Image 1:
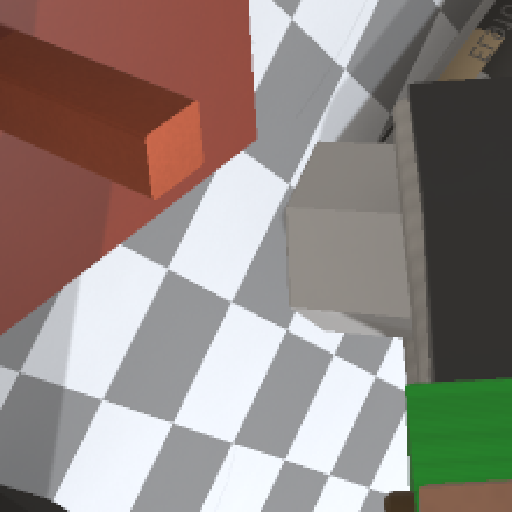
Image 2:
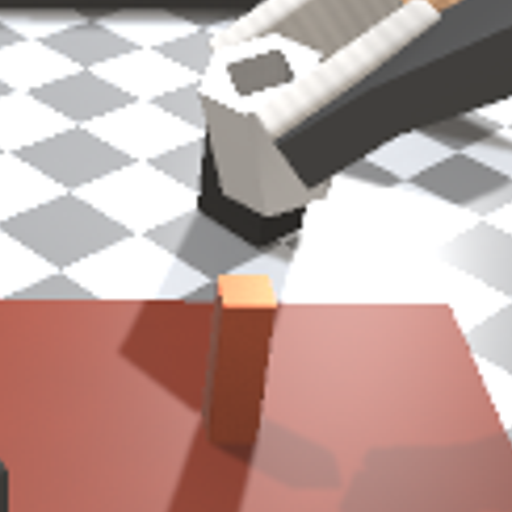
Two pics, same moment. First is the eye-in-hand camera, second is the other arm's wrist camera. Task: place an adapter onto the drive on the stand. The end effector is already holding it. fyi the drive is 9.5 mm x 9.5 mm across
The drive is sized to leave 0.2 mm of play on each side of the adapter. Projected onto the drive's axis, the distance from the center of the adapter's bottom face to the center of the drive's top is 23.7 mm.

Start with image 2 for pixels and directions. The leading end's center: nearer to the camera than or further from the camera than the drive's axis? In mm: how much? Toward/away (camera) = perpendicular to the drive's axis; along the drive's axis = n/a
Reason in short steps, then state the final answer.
Image 2: leading end at [281, 175], drive at [246, 290]
Image 1: leading end at [318, 236], drive at [175, 150]
Let g be the gap along the axis, d the offset away from image 2's camera, and s the offset to the right in image 2
s ≈ 3.5 mm
In image 2 it looks 20.0 mm out along the axis: 0.82 g + 0.57 d = 20.0
In image 1 it looks 2.6 mm across the axis (down is positive): 0.85 d + 0.52 s = 2.6
Solving: g = 23.8 mm, d = 0.9 mm
So: further, 0.9 mm

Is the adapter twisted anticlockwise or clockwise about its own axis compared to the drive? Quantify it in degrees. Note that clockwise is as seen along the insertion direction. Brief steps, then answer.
Across its leading end, its midline runs from [226, 193] to [335, 158]
Matched to the drive, that would run from [225, 188] to [337, 163]
So it's rolled about 8° anticlockwise
So: anticlockwise, 8°

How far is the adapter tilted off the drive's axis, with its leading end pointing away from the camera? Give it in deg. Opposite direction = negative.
13

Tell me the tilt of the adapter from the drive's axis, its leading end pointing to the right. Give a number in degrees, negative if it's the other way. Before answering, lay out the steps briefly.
Leading end at [281, 175]
20 mm back along its center line: [263, 85]
If it were straight, that would be at [295, 72]
The difference has a component of 30.2 px to the left
At about 6.07 px/mm, that's 30.2 / 6.07 = 5.0 mm
Its back end leans asin(5.0 / 20) = 14° that way, so its leading end points to the right
So: 14
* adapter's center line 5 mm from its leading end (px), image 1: [361, 239]
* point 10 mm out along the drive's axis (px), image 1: [241, 178]
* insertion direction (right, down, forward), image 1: [-0.79, -0.30, 0.53]
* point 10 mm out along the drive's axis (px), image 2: [252, 242]
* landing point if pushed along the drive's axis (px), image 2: [266, 290]
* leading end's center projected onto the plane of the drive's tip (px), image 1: [155, 165]

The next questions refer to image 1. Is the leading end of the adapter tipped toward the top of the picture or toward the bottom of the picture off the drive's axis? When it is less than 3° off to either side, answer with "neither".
down

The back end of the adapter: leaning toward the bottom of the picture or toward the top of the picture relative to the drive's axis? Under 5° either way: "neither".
up

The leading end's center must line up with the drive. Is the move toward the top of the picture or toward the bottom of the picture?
up

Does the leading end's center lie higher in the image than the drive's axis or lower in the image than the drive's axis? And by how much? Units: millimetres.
lower, 2.6 mm

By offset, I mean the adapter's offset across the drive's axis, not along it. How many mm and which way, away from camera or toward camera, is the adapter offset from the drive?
2.5 mm toward the camera.

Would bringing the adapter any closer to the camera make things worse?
Yes
